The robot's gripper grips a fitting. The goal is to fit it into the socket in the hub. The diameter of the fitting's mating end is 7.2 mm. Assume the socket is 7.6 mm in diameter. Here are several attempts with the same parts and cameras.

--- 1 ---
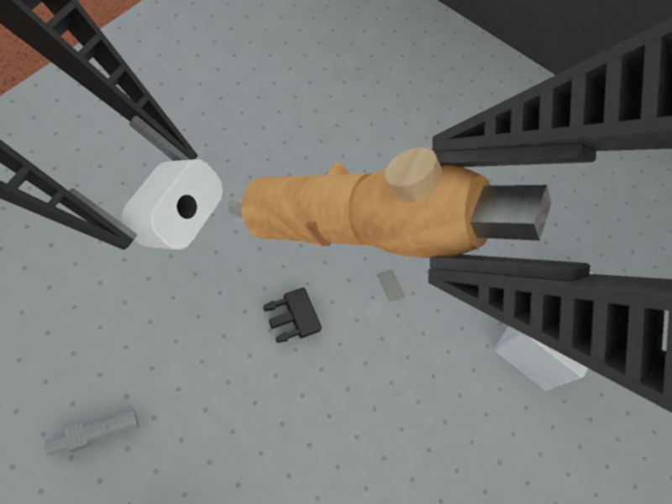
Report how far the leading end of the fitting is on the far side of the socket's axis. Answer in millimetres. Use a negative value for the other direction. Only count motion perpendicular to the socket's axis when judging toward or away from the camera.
0
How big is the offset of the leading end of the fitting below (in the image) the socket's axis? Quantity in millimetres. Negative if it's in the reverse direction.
0
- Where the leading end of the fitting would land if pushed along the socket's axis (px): x=187, y=206
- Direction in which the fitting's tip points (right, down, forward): [-0.79, -0.06, 0.61]

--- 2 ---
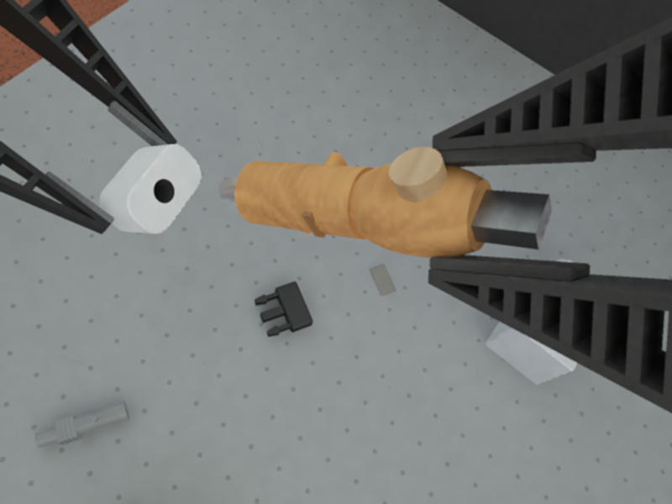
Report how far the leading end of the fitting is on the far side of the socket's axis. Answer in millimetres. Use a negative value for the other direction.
0
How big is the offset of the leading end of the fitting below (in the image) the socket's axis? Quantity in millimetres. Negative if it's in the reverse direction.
0
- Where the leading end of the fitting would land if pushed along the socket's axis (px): x=164, y=190
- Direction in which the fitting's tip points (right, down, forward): [-0.82, -0.14, 0.56]

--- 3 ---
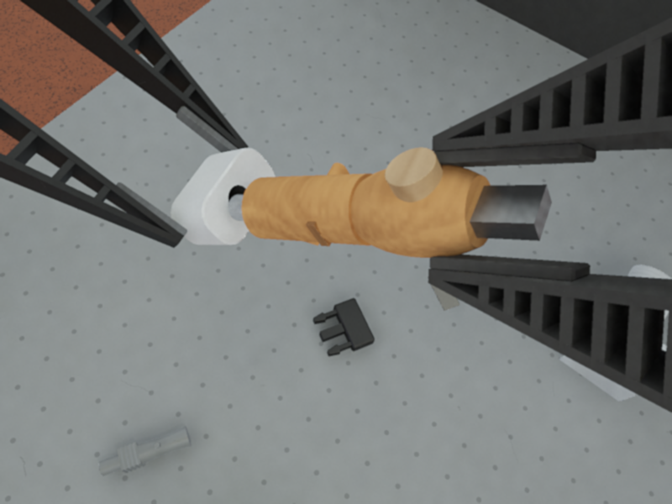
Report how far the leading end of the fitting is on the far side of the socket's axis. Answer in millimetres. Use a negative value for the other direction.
-2
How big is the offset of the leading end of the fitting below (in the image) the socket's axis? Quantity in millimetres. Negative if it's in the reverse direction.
+2
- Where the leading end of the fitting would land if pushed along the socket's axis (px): x=234, y=207
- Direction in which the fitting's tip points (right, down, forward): [-0.79, -0.06, 0.61]

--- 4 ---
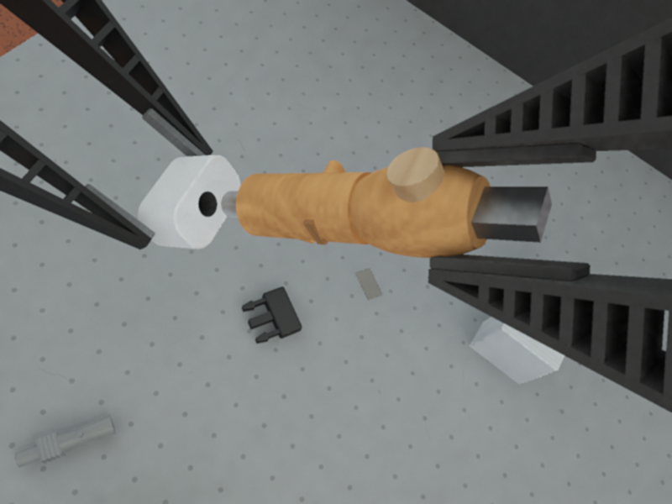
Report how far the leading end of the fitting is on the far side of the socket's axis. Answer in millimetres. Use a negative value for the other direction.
-4
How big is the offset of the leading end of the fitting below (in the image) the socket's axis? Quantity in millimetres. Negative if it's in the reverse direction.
0
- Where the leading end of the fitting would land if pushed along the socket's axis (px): x=198, y=203
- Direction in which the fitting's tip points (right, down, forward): [-0.81, -0.08, 0.58]

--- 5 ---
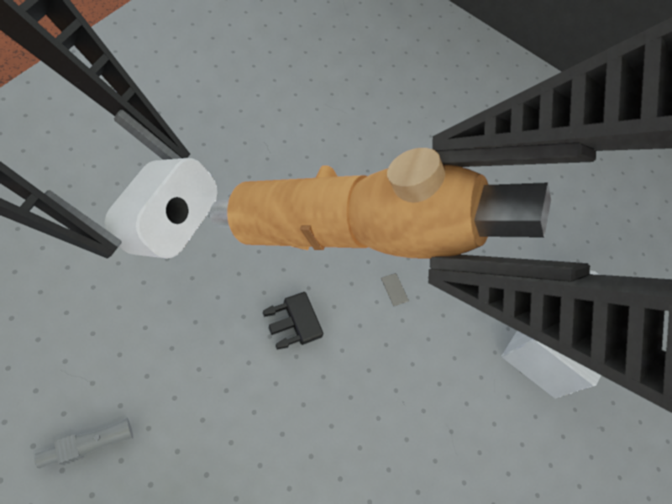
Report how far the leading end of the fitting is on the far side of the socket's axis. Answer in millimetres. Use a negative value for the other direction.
+5
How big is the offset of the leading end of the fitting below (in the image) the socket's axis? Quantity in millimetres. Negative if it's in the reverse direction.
+1
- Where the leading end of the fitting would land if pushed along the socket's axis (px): x=191, y=212
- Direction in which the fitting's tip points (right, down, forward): [-0.85, -0.03, 0.53]

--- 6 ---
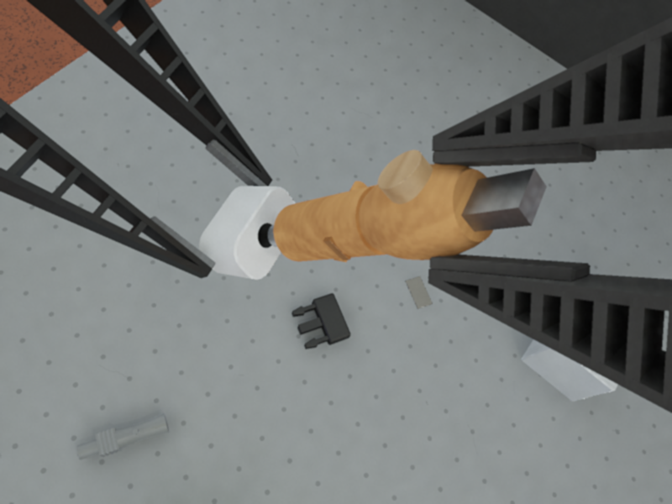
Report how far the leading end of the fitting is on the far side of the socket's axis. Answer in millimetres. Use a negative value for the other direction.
+2
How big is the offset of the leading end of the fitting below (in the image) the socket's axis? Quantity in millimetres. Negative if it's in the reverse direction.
0
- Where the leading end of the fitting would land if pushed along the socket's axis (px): x=271, y=235
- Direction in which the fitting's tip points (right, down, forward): [-0.63, 0.06, 0.77]

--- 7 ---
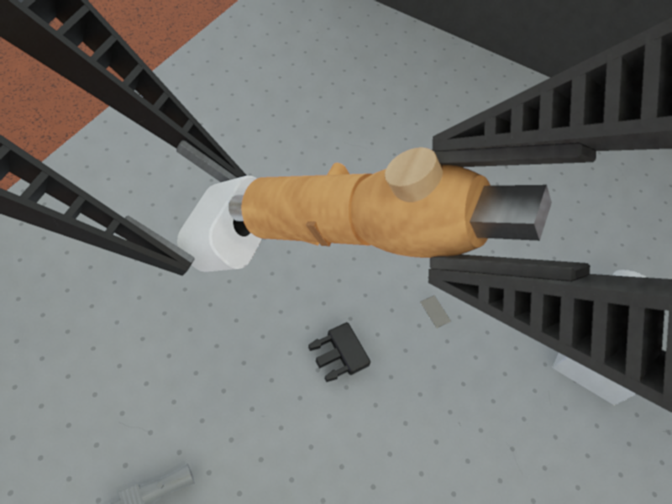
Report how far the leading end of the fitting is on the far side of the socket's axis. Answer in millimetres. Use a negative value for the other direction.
-6
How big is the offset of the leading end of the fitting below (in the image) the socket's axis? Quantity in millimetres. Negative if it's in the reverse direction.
-5
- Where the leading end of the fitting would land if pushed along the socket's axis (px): x=224, y=210
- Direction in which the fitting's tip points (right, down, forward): [-0.79, -0.06, 0.61]

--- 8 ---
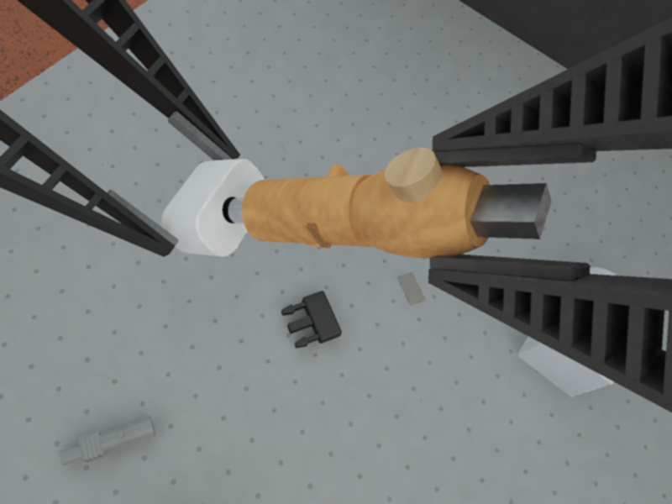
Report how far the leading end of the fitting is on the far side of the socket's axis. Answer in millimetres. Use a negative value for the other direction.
0
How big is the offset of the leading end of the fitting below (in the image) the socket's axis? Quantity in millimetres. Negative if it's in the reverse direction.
0
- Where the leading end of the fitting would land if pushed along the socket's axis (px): x=232, y=210
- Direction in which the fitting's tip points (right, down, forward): [-0.79, -0.05, 0.62]
